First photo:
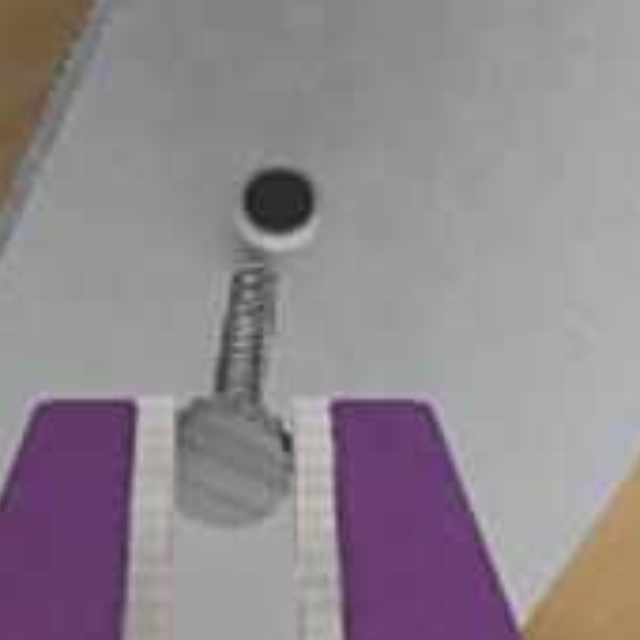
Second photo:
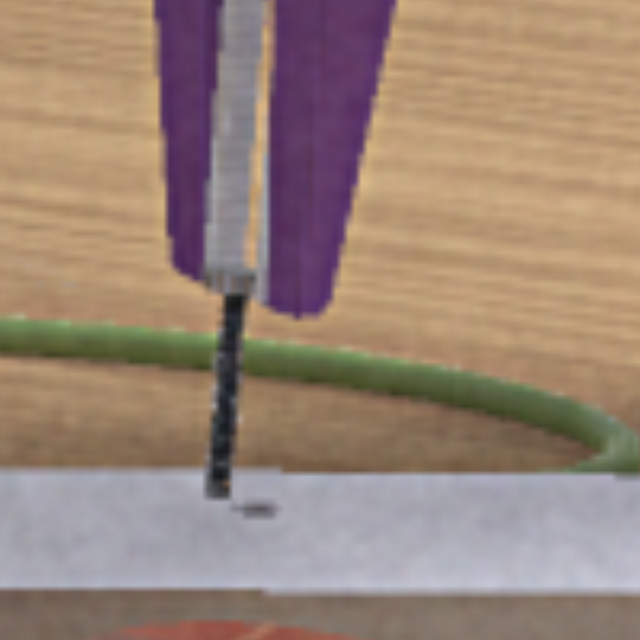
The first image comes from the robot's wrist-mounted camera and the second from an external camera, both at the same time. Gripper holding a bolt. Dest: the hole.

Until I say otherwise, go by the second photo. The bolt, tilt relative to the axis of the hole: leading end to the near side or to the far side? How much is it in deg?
4.8° to the near side

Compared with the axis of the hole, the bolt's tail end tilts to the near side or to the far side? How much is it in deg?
4.8° to the far side

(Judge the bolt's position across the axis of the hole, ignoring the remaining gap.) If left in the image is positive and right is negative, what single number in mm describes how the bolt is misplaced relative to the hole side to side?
+4 mm

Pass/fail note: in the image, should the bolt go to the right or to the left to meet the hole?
To the right

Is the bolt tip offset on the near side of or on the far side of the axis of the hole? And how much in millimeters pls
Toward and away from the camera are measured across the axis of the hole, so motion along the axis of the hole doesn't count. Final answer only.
2 mm to the near side
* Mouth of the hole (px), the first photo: [278, 208]
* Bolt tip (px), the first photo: [255, 282]
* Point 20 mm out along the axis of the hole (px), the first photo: [276, 377]
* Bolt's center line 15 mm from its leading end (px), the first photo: [236, 396]
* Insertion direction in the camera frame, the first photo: [0.02, -0.56, 0.83]
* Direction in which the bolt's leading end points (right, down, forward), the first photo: [0.08, -0.50, 0.86]
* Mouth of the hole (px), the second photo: [257, 508]
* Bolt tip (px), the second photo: [217, 496]
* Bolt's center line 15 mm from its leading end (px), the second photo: [230, 352]
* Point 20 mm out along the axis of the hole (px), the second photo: [272, 319]
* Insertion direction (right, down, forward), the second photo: [-0.05, 0.97, 0.22]
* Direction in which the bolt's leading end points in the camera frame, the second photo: [-0.07, 0.99, 0.14]
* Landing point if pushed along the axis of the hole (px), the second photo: [216, 509]
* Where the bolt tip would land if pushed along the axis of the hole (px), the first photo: [256, 271]
